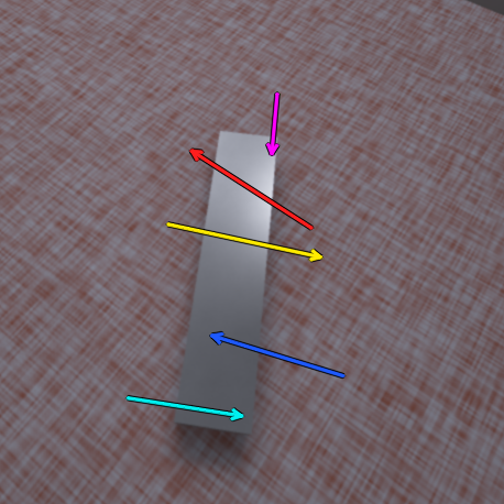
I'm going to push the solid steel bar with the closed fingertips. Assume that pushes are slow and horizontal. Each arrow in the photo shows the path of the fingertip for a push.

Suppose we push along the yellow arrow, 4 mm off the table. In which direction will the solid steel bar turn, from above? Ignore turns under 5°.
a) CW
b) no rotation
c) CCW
a
